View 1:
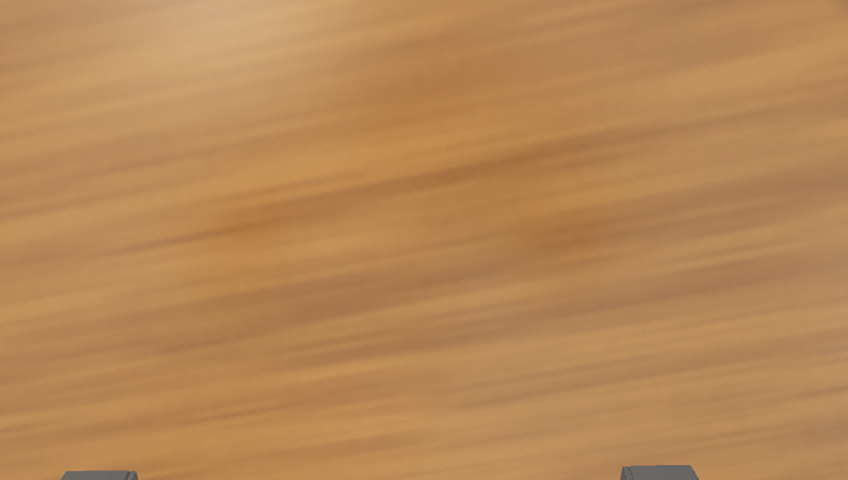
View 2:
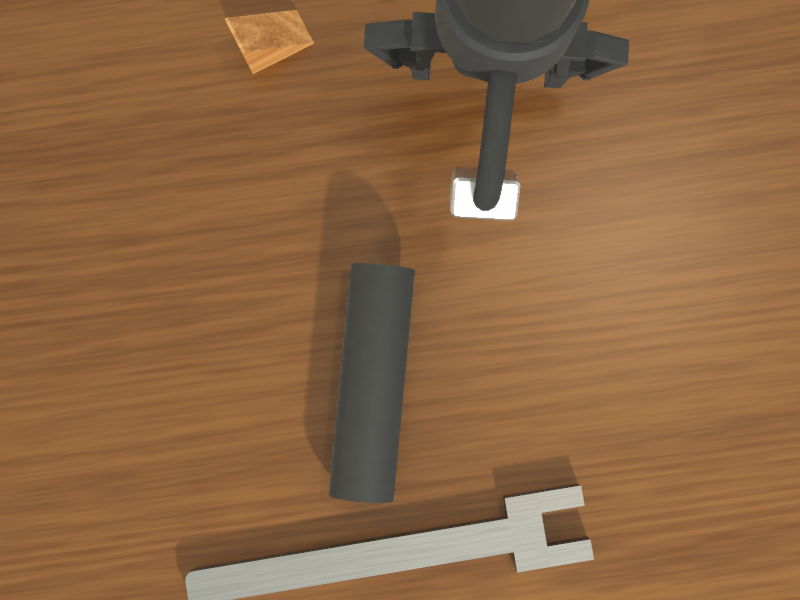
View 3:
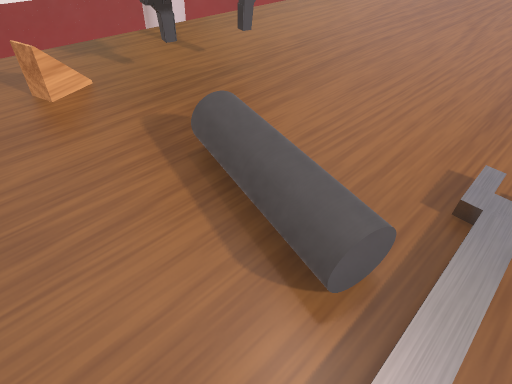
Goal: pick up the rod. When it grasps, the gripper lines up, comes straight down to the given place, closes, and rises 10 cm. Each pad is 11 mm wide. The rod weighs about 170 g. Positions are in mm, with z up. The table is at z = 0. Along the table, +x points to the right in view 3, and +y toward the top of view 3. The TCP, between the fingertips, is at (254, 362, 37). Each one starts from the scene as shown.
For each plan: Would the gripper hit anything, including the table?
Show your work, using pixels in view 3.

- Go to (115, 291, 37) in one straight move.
Path of the gripper's tip: (208, 34) to (29, 53)
Height above the table: 37 mm to 37 mm
After 97 mm, a finger hits the wooden wedge at (48, 54).
Answer: Yes.

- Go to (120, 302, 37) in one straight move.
Path of the gripper's tip: (208, 34) to (41, 49)
Height above the table: 37 mm to 37 mm
After 100 mm, a finger hits the wooden wedge at (44, 54).
Answer: Yes.

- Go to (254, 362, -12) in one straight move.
Path of the gripper's tip: (208, 34) to (211, 82)
Height above the table: 37 mm to -12 mm
After 37 mm, a finger hits the table at (242, 66).
Answer: Yes.
